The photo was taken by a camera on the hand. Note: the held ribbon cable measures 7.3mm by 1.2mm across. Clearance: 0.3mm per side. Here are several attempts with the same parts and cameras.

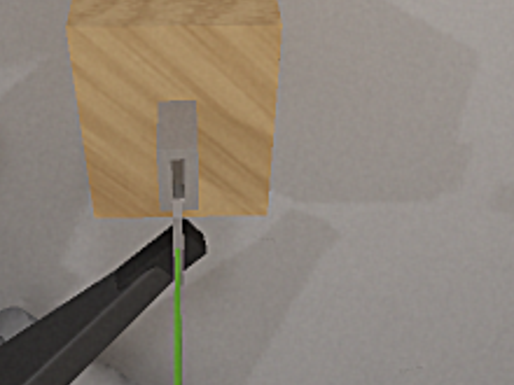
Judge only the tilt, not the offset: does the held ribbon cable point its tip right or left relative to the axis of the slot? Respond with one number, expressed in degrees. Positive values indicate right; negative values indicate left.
0.0

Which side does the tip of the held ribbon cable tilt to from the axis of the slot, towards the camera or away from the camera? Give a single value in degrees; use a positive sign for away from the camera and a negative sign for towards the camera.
0.0

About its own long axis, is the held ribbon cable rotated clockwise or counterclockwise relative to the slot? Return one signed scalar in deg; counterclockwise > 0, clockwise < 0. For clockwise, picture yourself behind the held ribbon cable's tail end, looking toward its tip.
0.0

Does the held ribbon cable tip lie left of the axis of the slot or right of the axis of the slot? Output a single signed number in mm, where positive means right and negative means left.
0.0
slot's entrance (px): [178, 181]
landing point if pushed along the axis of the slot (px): [178, 181]

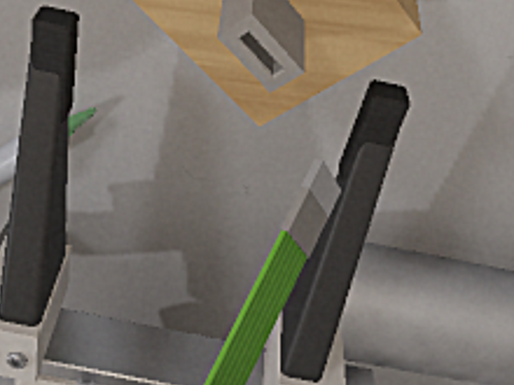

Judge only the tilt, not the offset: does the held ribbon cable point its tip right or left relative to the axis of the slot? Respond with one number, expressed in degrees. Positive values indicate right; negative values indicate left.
+23.1

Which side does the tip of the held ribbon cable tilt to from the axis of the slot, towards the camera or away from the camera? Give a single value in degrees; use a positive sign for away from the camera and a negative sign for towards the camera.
-21.3

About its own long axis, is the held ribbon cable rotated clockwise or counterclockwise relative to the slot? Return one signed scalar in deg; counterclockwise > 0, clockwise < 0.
-18.2

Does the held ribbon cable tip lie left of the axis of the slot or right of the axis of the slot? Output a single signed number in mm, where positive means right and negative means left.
+9.5
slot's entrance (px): [261, 55]
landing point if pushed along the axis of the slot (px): [327, 63]

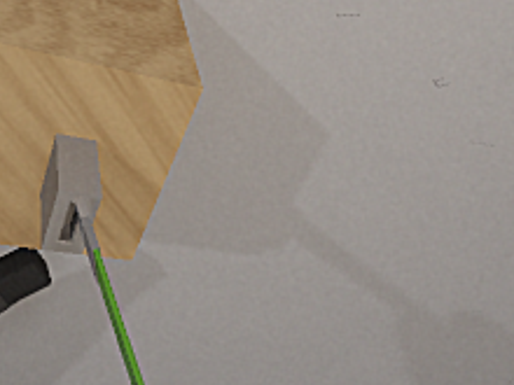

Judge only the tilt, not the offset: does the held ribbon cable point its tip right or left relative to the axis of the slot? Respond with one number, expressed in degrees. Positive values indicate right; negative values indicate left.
-10.1

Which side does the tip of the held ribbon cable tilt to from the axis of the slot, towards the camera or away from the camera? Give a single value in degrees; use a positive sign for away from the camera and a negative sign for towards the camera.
-1.9

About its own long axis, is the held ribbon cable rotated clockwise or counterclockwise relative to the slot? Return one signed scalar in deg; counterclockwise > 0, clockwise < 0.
+20.3

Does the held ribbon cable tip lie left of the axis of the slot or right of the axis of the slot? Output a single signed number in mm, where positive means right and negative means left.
+1.6
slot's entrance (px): [71, 223]
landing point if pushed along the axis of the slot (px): [80, 206]

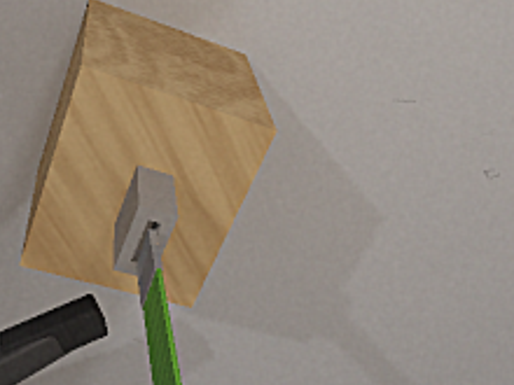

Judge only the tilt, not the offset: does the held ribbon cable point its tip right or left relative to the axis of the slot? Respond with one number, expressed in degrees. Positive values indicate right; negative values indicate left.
-3.2

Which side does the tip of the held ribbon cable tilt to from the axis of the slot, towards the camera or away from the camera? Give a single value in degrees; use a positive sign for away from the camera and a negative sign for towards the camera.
0.0

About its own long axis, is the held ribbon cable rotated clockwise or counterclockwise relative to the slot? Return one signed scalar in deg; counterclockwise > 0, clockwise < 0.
+3.8

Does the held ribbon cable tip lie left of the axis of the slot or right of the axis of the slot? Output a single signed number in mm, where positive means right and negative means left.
0.0
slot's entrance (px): [145, 244]
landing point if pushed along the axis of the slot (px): [145, 244]

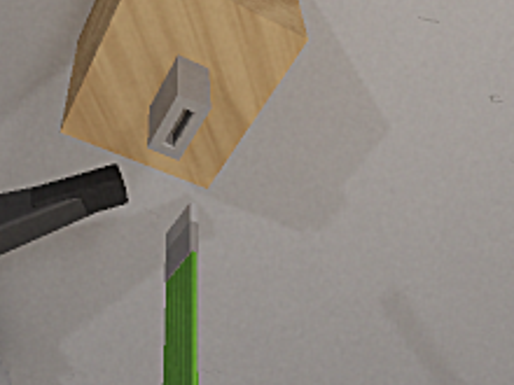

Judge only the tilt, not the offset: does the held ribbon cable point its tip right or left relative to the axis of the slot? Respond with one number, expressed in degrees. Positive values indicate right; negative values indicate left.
+0.6

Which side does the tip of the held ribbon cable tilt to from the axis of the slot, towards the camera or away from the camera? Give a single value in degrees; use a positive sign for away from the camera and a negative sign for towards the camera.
+0.2

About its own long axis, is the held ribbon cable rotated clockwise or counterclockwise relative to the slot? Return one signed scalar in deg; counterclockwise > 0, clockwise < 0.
-3.4

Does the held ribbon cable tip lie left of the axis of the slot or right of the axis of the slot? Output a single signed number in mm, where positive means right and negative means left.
+0.5
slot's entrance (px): [178, 128]
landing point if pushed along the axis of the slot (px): [181, 121]

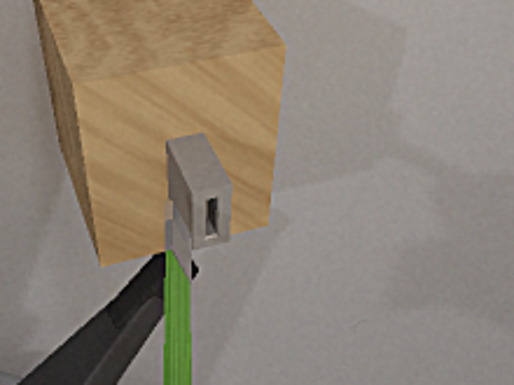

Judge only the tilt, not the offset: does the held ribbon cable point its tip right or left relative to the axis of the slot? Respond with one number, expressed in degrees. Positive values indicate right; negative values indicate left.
+16.1

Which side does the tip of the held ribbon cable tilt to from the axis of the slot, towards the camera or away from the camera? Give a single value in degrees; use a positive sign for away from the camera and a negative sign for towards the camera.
+8.1

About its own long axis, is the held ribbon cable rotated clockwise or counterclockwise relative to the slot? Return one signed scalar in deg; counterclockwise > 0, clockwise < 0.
+20.0

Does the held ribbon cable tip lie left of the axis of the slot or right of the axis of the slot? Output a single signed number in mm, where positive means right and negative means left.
-4.5
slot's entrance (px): [211, 218]
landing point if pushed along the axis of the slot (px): [176, 214]

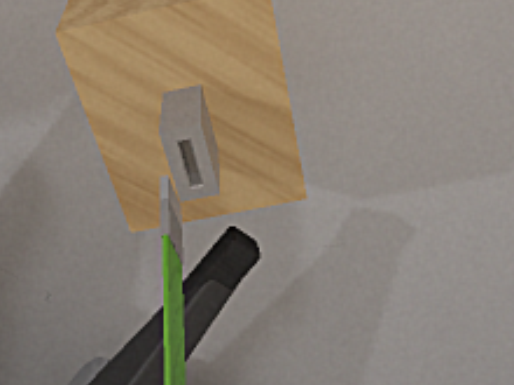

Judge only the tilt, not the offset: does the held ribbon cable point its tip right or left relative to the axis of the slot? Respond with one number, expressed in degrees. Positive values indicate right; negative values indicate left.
-3.7

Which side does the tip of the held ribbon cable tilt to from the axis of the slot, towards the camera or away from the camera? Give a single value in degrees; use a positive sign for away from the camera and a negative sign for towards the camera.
-16.2

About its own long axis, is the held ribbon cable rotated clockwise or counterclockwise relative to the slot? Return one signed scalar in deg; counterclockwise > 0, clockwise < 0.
-0.1

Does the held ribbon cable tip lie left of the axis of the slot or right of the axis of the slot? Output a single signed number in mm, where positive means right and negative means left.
-2.6
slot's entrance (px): [190, 164]
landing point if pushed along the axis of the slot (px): [172, 165]

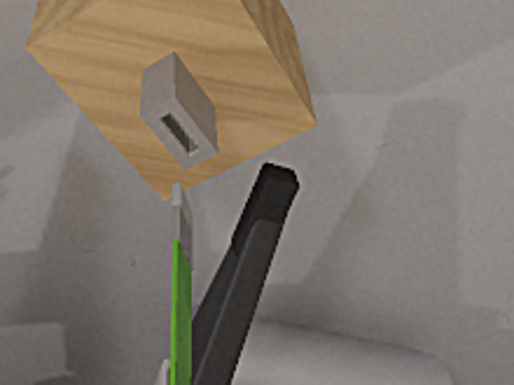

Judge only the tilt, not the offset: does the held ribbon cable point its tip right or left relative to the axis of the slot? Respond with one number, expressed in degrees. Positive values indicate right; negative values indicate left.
+1.4

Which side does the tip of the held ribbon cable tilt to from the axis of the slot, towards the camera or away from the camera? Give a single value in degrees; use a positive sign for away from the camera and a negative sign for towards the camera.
-6.0

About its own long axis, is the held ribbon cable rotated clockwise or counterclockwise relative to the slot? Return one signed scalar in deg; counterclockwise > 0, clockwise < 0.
-18.9

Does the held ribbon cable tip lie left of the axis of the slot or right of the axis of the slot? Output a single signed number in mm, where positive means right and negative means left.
+0.3
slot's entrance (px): [180, 135]
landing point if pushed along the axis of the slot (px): [182, 146]
